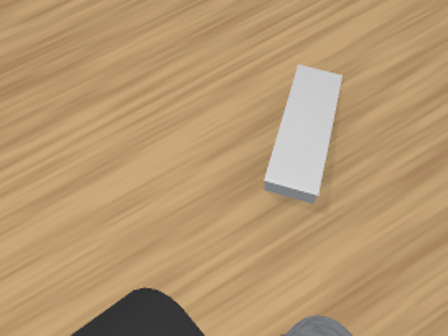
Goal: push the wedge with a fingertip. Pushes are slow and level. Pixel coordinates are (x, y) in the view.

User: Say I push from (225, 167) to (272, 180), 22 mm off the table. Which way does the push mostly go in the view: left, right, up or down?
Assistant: right

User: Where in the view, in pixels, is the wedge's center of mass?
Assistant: (301, 143)

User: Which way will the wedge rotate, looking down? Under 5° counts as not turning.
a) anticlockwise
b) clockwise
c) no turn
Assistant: a
